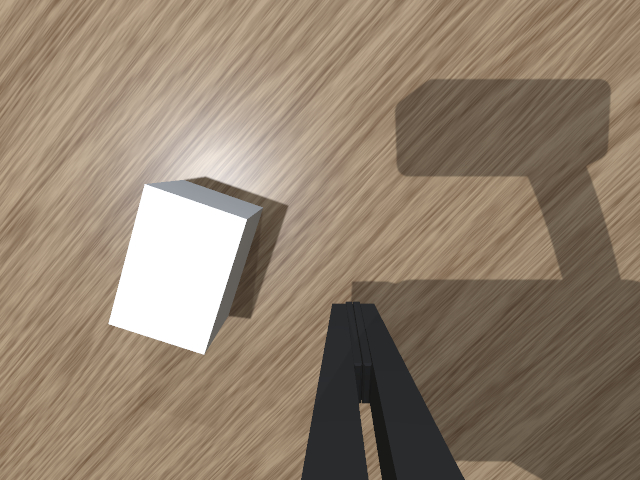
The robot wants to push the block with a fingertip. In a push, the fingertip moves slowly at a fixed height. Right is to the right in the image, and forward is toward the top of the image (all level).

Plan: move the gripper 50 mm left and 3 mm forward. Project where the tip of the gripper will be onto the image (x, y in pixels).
(202, 307)

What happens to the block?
It slides, and turns clockwise by about 25° (seen from above).

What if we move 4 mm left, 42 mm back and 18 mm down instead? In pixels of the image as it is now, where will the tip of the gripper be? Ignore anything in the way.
(338, 399)

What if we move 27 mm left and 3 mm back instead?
(272, 326)

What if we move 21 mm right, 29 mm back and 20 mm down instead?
(400, 365)

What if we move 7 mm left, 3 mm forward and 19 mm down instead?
(329, 291)
